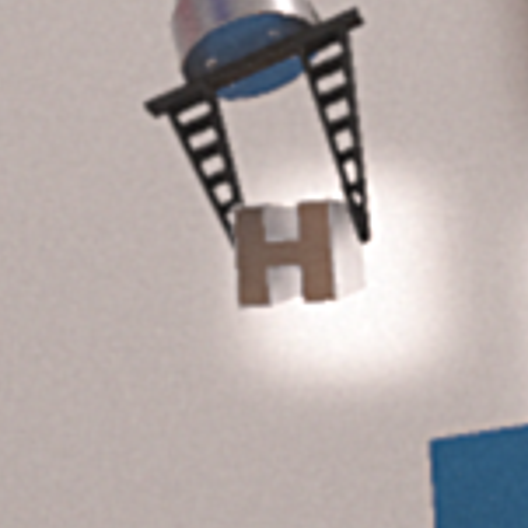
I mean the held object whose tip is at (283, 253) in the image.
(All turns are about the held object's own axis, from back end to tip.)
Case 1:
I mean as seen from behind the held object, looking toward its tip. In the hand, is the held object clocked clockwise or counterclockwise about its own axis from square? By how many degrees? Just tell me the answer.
counterclockwise, 18°
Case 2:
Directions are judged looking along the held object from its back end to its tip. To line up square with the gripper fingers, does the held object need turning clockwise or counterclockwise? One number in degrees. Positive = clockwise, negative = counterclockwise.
18
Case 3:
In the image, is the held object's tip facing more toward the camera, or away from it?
toward
